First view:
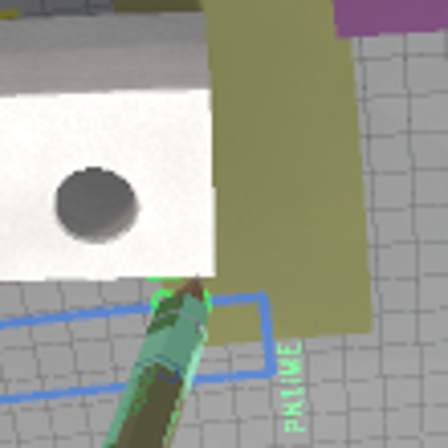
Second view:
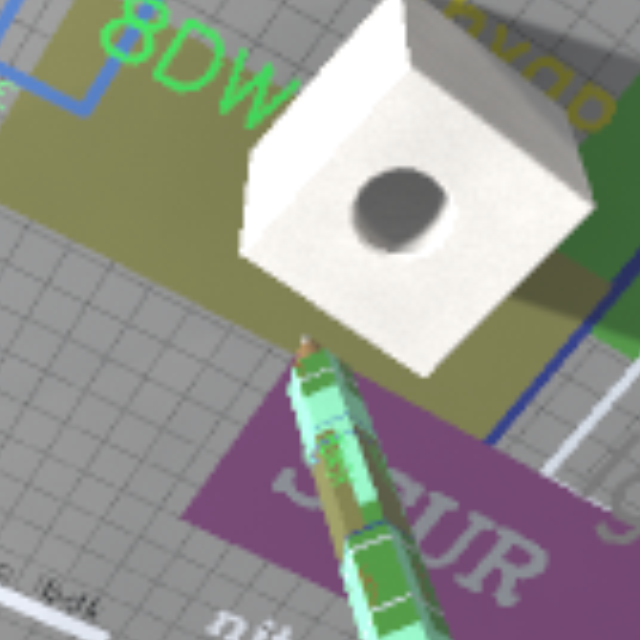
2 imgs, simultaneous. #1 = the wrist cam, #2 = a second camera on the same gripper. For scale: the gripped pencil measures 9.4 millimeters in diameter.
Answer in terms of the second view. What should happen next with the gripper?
Swing the gripped pencil's tail end 8 degrees left and 6 degrees away from the camera, pivoting on its leading end. Shift the gripped pencil 15.2 mm right and 10.9 mm towards the camera. Then guide it straight in.
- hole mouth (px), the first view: (94, 205)
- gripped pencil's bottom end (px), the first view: (197, 277)
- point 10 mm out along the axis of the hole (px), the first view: (92, 230)
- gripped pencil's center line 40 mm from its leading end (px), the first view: (154, 399)
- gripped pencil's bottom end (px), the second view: (306, 339)
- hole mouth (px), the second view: (402, 214)
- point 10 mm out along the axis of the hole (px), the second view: (405, 242)
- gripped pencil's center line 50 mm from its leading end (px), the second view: (360, 501)
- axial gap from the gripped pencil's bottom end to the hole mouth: 19.5 mm
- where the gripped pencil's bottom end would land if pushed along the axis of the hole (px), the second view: (307, 278)
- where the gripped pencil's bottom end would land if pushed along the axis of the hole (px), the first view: (196, 225)
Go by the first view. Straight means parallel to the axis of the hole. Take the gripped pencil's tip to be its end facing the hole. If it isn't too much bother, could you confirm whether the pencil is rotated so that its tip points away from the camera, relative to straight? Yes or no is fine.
Yes
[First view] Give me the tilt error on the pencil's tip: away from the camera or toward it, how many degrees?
Away from the camera, 2°
